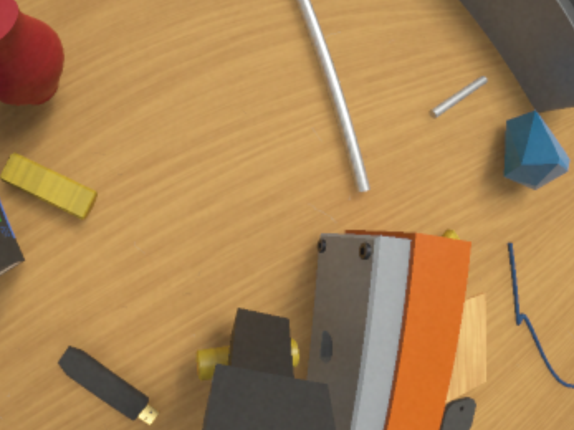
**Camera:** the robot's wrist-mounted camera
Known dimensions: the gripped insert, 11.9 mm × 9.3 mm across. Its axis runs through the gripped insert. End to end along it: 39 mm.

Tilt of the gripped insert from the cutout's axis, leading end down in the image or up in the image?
Up
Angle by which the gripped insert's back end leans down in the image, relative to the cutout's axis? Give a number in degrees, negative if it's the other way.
6
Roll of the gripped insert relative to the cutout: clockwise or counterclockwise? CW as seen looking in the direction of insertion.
Clockwise
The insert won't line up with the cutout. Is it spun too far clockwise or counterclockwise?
It's spun 23° too far clockwise.
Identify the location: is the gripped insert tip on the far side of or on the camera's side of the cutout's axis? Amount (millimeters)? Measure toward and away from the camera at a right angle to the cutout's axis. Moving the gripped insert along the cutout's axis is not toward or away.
2.7 mm to the far side
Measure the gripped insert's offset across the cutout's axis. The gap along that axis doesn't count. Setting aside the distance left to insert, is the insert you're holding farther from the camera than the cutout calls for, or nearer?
Farther
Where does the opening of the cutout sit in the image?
(325, 347)
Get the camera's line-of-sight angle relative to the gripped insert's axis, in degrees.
71
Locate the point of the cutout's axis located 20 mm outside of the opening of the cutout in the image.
(278, 348)
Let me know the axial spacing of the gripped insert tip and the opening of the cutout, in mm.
12.5
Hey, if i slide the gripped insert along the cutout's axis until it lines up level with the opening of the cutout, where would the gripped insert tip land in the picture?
(322, 351)
